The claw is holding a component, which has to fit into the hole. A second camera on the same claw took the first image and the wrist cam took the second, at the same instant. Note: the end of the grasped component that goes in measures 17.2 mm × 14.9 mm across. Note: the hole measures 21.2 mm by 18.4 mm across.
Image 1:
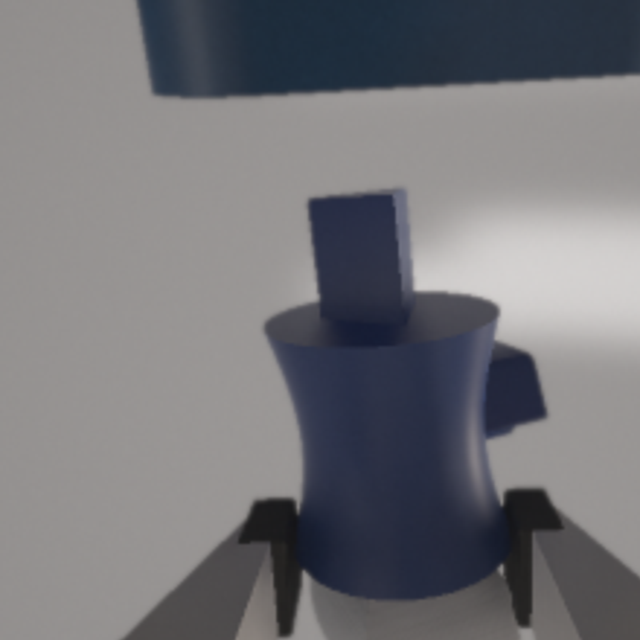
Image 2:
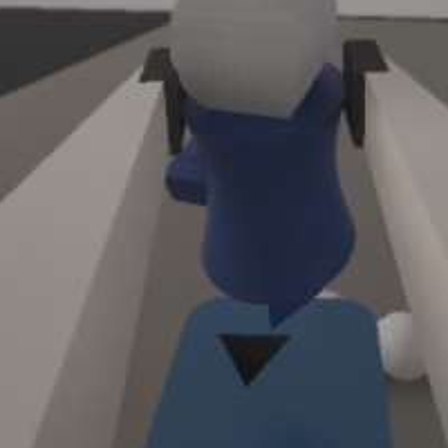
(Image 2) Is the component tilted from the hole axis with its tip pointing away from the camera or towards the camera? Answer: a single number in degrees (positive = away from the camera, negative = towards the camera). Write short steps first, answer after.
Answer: Tip at (284, 300)
50 mm back along its center line: (268, 126)
If it were straight, that would be at (275, 111)
The difference has a component of 11.9 px towards the camera
At about 1.54 px/mm, that's 11.9 / 1.54 = 7.7 mm
Its rear end leans asin(7.7 / 50) = 9° that way, so its tip points away from the camera
Answer: 9
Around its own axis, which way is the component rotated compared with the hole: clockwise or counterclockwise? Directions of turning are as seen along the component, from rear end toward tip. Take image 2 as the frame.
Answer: Clockwise
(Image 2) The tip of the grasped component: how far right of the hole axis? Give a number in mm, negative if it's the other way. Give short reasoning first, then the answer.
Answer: Tip at (284, 300), hole at (252, 351)
Gap along the axis ≈ 19.2 mm
Pushed straight in, it lands at (288, 369)
Its miss has a component of 35.1 px right
Scale that way ≈ 3.77 px/mm
Offset = 35.1 / 3.77 = 9.3 mm
Answer: 9.3
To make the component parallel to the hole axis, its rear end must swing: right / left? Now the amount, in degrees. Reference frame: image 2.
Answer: 3° right
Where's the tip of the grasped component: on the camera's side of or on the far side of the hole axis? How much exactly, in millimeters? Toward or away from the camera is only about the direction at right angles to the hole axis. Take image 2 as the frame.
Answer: 7.3 mm to the camera's side
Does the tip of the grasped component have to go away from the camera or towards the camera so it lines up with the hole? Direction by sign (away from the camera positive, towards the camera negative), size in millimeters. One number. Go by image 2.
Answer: 7.3
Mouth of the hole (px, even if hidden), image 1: (423, 53)
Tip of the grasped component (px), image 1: (368, 192)
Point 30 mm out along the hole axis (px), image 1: (428, 244)
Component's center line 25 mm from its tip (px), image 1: (383, 348)
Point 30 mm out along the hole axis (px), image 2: (246, 246)
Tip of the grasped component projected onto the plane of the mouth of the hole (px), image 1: (360, 59)
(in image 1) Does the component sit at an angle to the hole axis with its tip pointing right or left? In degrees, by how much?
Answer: 2° left
